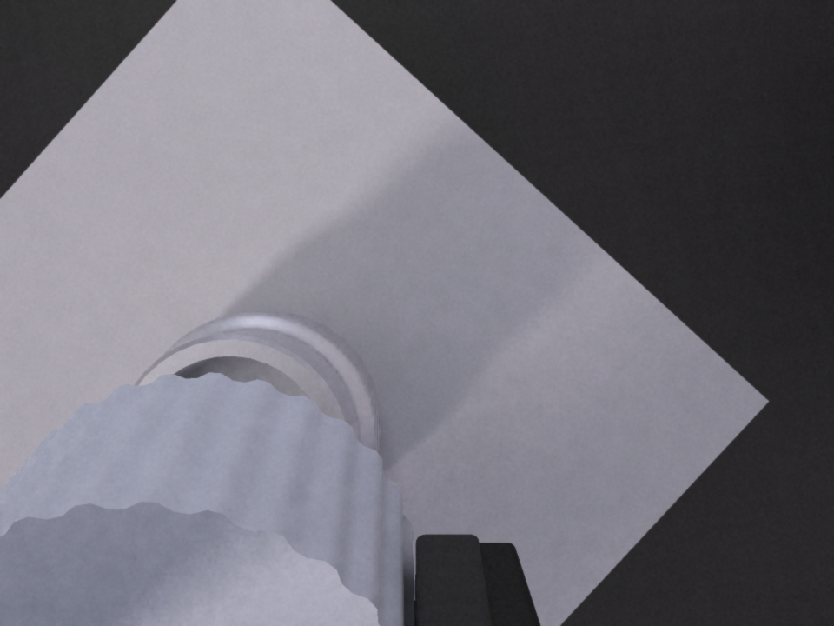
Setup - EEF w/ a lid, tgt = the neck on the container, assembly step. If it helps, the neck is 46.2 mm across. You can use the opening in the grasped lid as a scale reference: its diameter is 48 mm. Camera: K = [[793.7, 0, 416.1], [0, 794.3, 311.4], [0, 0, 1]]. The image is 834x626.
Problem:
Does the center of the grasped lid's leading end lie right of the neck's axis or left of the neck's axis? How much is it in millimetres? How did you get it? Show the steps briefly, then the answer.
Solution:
Leading end at x=216, y=552, neck at x=229, y=454
Gap along the axis ≈ 47.3 mm
Pushed straight on, it lands at x=282, y=473
Its miss has a component of 52.2 px right
Scale that way ≈ 5.17 px/mm
Offset = 52.2 / 5.17 = 10.1 mm
Final answer: right, 10.1 mm

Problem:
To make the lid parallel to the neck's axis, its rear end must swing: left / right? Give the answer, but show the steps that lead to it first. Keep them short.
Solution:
Leading end at x=216, y=552
10 mm back along its center line: x=198, y=605
If it were straight, that would be at x=193, y=579
The difference has a component of 3.2 px right
At about 8.22 px/mm, that's 3.2 / 8.22 = 0.4 mm
Its rear end leans asin(0.4 / 10) = 2° that way, so its leading end points left
Final answer: left

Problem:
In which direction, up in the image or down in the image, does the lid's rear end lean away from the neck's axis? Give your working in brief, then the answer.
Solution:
Leading end at x=216, y=552
10 mm back along its center line: x=198, y=605
If it were straight, that would be at x=193, y=579
The difference has a component of 27.3 px down in the image
At about 8.21 px/mm, that's 27.3 / 8.21 = 3.3 mm
Its rear end leans asin(3.3 / 10) = 19° that way, so its leading end points up in the image
Final answer: down

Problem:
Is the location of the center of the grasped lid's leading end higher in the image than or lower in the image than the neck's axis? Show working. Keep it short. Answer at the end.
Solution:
Leading end at x=216, y=552, neck at x=229, y=454
Gap along the axis ≈ 47.3 mm
Pushed straight on, it lands at x=282, y=473
Its miss has a component of 19.5 px down in the image
Scale that way ≈ 5.17 px/mm
Offset = 19.5 / 5.17 = 3.8 mm
Final answer: lower
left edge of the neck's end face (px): x=116, y=453
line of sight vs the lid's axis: 39°
